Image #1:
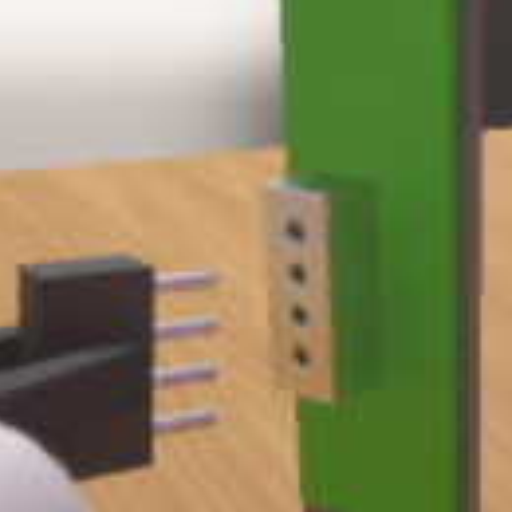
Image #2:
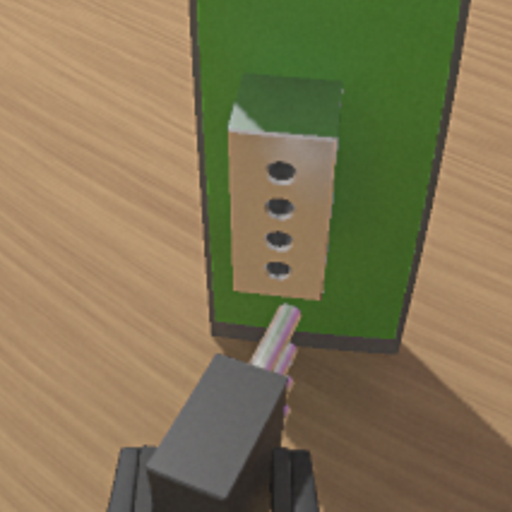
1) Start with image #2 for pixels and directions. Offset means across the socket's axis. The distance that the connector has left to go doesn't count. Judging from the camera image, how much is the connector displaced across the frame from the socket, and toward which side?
4.3 mm toward the right
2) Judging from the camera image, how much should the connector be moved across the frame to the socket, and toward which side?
4.3 mm toward the left
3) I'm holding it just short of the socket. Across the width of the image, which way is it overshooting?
To the right.
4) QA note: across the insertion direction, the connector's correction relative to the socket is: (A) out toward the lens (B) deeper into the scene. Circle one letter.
A
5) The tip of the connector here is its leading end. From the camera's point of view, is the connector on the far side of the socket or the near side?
The far side
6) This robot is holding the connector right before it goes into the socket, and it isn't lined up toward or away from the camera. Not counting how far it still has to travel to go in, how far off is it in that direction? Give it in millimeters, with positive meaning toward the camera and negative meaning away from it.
-1.8 mm
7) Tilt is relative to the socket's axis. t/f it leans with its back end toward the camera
true
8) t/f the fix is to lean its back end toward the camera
false
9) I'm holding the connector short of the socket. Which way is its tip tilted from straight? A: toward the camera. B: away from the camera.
B
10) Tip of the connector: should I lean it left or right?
Left.
